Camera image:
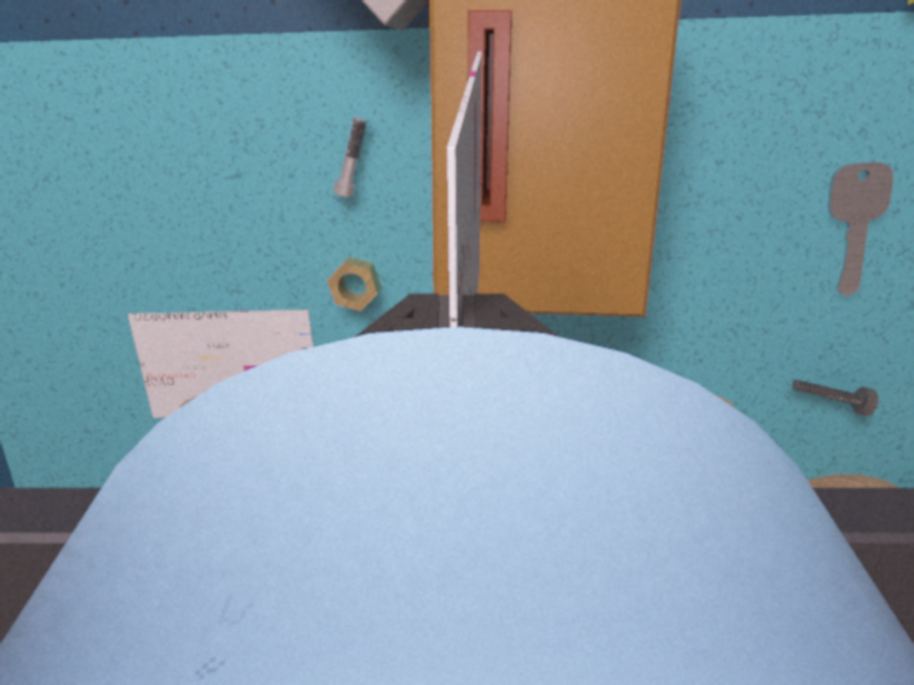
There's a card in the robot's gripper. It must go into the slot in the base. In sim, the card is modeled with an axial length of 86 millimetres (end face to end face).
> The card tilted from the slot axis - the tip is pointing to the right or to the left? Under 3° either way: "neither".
neither
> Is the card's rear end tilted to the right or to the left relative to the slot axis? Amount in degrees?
1° right
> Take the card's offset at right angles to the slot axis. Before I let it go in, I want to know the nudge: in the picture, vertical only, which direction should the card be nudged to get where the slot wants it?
Up
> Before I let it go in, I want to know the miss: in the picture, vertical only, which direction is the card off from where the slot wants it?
Down
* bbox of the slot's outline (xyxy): [481, 29, 493, 206]
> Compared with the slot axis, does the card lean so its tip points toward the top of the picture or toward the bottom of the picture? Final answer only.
up
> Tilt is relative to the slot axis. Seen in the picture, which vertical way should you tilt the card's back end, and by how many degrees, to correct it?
Up, 8°
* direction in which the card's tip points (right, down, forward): [0.07, -0.50, 0.86]
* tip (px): (478, 170)
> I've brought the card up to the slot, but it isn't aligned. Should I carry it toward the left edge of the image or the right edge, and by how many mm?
The left edge, 1 mm
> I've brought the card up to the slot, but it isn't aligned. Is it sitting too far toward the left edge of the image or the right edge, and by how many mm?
The right edge, 1 mm
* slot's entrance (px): (487, 121)
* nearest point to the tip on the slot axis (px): (473, 140)
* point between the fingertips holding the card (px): (457, 313)
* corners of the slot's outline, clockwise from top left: (484, 29), (493, 29), (490, 206), (481, 206)
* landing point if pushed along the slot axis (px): (491, 143)
